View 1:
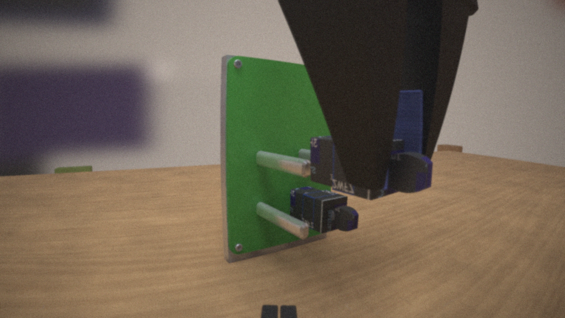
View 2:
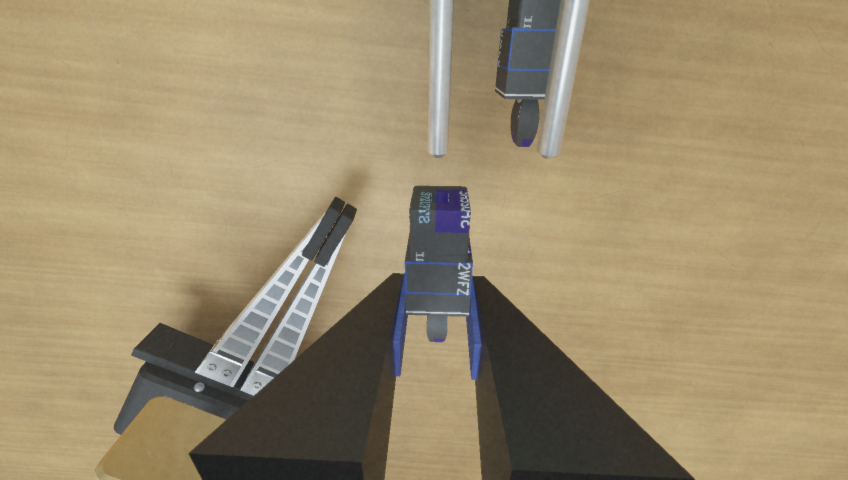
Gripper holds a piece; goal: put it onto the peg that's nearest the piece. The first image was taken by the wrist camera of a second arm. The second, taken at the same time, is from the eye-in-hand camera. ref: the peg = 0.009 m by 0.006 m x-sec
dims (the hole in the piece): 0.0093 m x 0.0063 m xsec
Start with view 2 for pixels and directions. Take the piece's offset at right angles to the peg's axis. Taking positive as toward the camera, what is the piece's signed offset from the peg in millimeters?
+7 mm
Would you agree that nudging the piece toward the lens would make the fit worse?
Yes
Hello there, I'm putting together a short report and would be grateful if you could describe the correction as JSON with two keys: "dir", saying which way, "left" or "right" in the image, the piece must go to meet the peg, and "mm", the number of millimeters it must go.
{"dir": "left", "mm": 1}
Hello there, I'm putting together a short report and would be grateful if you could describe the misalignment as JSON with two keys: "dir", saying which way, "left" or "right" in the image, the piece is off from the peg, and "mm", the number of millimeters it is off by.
{"dir": "right", "mm": 1}
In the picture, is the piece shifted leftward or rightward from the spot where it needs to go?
It's shifted rightward.
